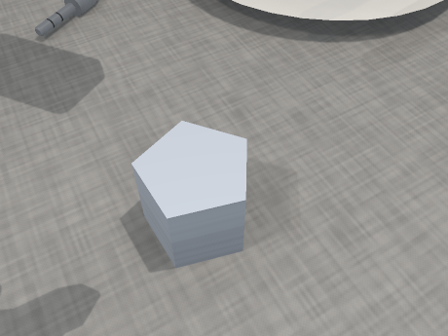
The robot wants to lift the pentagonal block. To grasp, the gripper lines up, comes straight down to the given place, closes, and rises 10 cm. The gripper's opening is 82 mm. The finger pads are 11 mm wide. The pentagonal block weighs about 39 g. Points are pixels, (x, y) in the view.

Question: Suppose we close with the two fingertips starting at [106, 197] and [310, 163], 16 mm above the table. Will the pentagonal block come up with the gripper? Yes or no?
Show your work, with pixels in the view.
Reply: Way in: clear.
The fingers overlap it by 20 mm from their tips.
Width at the pads: 42 mm
Once gripped, the pads press on it head-on.
Weight: about 39 g
Center of mass: [197, 194], 7 mm horizontally from the middle of where it's gripped
The pads can hold that.
Answer: Yes
